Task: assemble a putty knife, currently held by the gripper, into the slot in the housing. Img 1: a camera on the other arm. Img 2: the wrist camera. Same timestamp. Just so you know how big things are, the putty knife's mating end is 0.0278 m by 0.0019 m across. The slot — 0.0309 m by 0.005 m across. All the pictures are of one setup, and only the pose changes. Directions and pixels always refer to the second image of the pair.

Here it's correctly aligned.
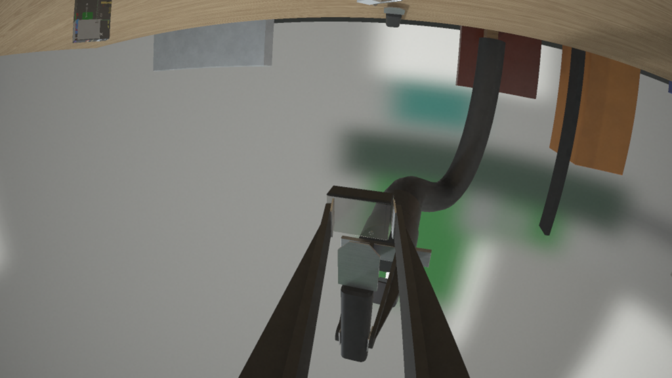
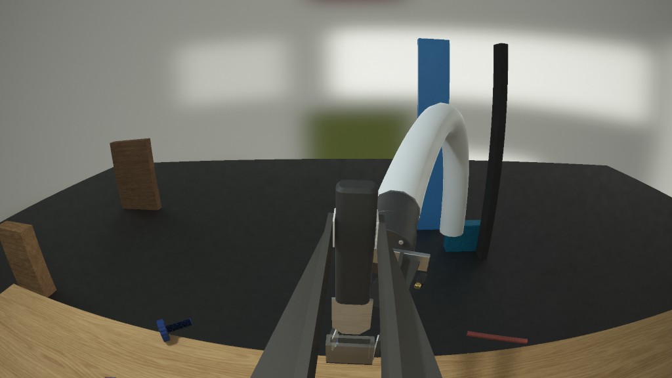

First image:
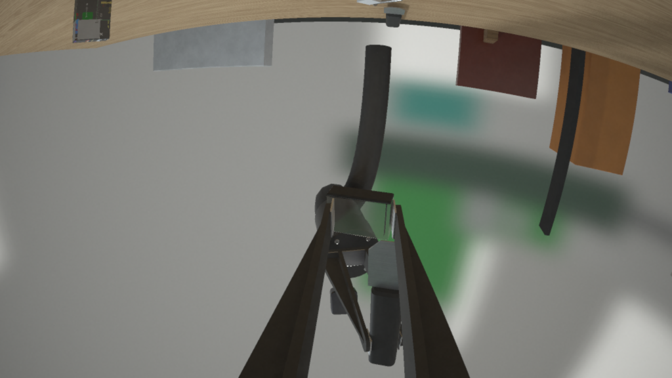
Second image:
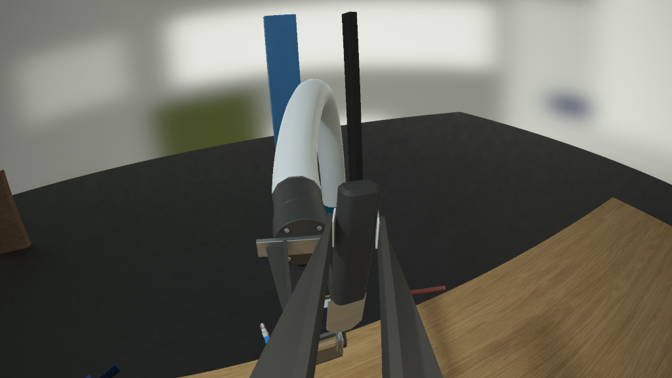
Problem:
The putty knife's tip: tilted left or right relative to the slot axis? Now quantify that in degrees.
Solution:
Left, 2°
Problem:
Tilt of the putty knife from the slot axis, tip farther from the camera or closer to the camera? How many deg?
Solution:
Closer, 2°
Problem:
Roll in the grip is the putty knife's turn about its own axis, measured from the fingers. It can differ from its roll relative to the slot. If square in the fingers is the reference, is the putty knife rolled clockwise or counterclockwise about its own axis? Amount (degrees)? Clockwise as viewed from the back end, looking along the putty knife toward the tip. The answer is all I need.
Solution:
Counterclockwise, 27°
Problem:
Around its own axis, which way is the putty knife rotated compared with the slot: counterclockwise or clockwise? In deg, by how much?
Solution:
0°
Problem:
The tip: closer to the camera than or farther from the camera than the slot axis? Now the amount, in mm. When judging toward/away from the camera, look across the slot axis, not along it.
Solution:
Farther, 7.3 mm
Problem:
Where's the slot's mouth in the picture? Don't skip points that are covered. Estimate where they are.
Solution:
(318, 341)
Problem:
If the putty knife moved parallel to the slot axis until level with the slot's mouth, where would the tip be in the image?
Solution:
(343, 334)
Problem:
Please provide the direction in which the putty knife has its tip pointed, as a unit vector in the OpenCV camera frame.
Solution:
[-0.06, 0.88, 0.46]
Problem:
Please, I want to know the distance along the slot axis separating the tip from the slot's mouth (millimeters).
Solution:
4.9 mm

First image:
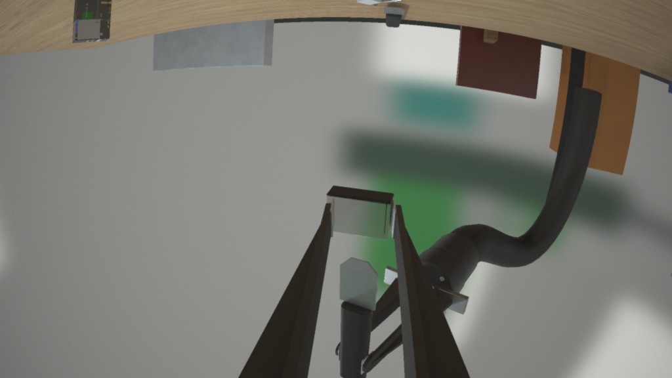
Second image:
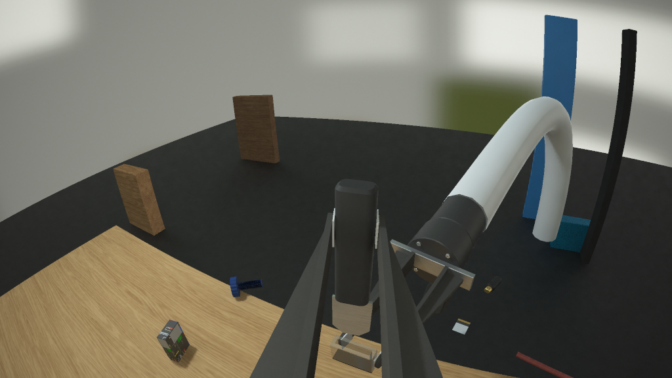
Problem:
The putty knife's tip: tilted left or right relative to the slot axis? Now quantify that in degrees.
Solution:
Left, 5°
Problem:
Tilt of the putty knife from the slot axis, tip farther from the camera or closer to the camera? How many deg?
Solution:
Closer, 6°
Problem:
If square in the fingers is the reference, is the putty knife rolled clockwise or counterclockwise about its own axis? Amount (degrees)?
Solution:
Clockwise, 11°
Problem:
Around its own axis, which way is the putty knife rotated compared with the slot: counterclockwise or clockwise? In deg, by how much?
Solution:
Counterclockwise, 11°
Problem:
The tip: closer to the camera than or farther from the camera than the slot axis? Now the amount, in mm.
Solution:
Closer, 2.0 mm
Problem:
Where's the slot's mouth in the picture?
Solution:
(353, 347)
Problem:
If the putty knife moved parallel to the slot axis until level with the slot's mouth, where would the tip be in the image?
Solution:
(352, 349)
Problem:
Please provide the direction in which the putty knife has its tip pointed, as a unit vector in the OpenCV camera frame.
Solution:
[0.00, 0.90, 0.44]
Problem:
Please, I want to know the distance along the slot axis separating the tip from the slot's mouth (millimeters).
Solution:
24.6 mm

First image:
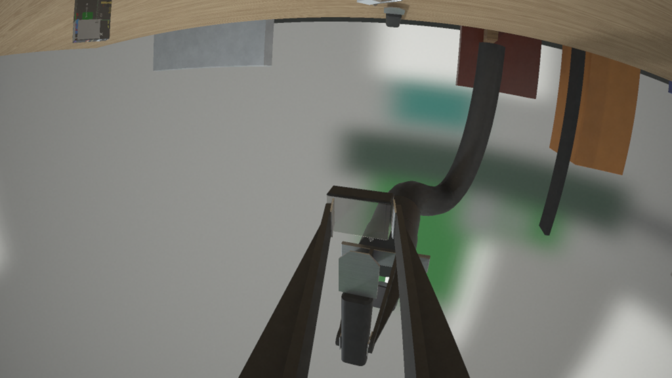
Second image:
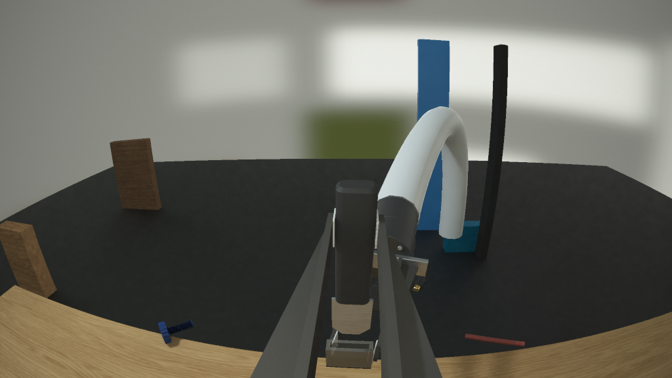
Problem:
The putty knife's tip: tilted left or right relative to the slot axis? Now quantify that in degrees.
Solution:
0°
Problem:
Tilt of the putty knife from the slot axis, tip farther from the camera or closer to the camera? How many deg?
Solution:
0°
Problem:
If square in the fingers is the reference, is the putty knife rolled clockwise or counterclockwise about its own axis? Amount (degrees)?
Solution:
0°
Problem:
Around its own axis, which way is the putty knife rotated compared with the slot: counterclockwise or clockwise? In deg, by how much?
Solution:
0°
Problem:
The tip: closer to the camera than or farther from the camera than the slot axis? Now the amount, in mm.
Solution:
Closer, 1.4 mm
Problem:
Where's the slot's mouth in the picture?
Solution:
(349, 345)
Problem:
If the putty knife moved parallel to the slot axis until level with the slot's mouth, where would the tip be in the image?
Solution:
(349, 347)
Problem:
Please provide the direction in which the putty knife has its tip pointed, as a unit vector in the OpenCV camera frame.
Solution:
[0.00, 0.90, 0.44]
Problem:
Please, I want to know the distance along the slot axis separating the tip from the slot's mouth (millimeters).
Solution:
17.8 mm

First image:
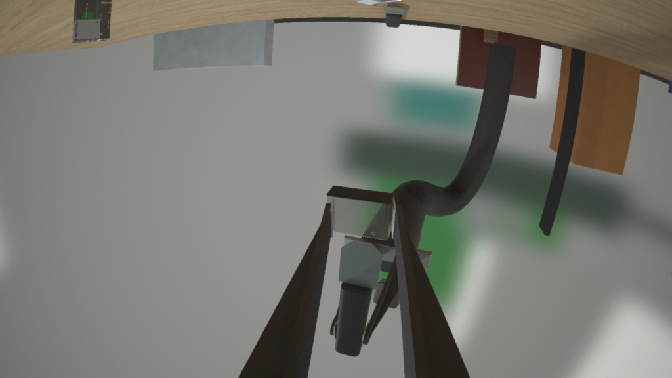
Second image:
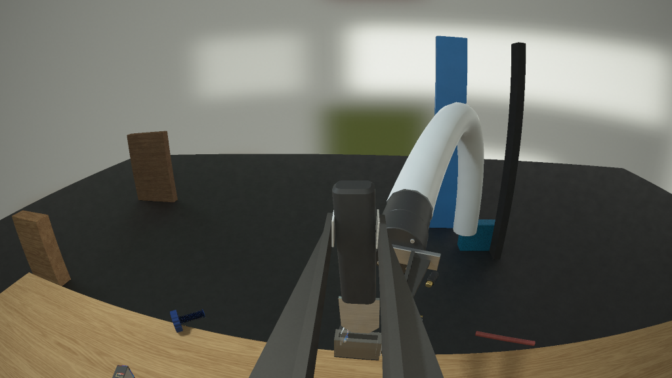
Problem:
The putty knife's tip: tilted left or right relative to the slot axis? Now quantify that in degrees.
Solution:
Right, 4°
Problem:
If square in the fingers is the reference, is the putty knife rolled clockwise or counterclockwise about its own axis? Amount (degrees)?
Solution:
Clockwise, 5°
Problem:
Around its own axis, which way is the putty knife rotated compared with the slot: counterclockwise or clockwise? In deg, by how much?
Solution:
Clockwise, 1°
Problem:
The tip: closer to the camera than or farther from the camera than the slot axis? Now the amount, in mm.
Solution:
Closer, 5.4 mm
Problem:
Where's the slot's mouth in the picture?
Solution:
(358, 336)
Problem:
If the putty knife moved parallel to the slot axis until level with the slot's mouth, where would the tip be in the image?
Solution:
(359, 341)
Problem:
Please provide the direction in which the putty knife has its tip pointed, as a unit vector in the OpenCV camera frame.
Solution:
[0.07, 0.89, 0.45]
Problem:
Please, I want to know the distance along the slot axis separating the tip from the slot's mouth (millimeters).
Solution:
12.3 mm
